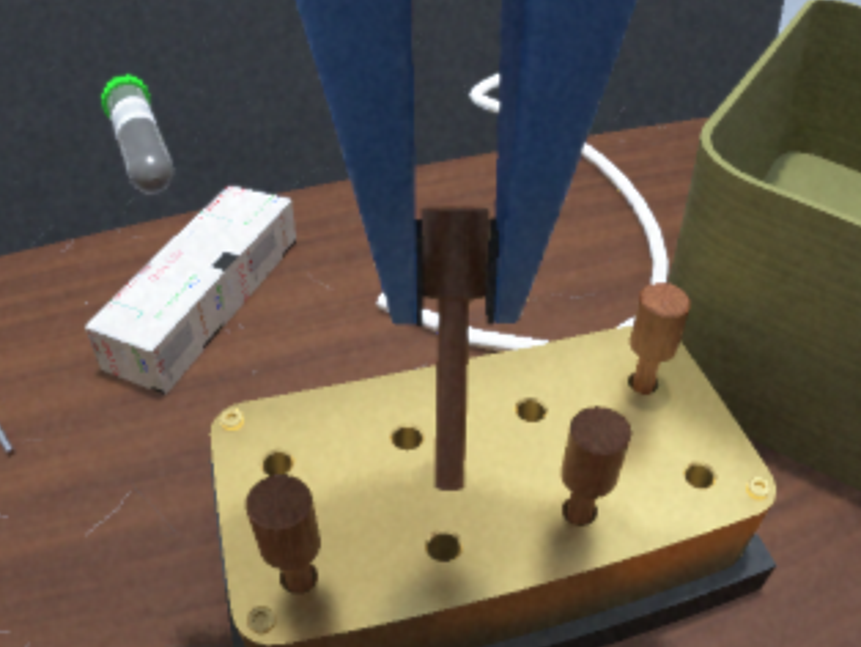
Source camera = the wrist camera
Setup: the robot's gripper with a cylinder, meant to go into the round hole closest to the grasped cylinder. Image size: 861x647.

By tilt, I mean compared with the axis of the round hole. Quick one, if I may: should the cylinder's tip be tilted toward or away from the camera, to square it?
Away
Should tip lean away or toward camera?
away
